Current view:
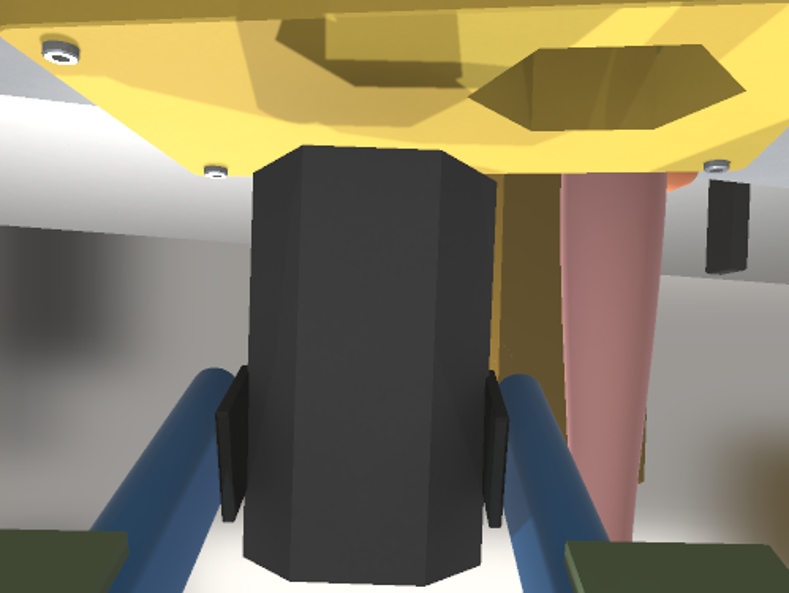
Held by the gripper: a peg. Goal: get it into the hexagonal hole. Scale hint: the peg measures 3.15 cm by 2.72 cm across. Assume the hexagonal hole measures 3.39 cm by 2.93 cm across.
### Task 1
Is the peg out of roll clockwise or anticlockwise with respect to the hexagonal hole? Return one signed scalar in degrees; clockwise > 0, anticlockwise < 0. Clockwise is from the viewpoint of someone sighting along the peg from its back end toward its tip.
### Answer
7

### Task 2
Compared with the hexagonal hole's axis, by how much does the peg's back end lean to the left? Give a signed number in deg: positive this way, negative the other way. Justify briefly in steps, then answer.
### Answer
Tip at (375, 177)
30 mm back along its center line: (367, 410)
If it were straight, that would be at (370, 410)
The difference has a component of 3.4 px to the left
At about 7.6 px/mm, that's 3.4 / 7.6 = 0.4 mm
Its back end leans asin(0.4 / 30) = 1° that way, so its tip points to the right
So: 1

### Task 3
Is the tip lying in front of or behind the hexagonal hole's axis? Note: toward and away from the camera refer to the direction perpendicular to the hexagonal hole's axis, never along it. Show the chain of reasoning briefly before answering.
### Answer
Tip at (375, 177), hexagonal hole at (603, 94)
Gap along the axis ≈ 9.8 mm
Pushed straight in, it lands at (376, 100)
Its miss has a component of 3.5 px away from the viewer
Scale that way ≈ 2.74 px/mm
Offset = 3.5 / 2.74 = 1.3 mm
So: Behind

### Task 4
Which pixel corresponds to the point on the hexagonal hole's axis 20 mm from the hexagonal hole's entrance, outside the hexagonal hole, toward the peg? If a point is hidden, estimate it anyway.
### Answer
(598, 257)

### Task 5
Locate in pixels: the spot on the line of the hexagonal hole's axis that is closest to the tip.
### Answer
(601, 174)
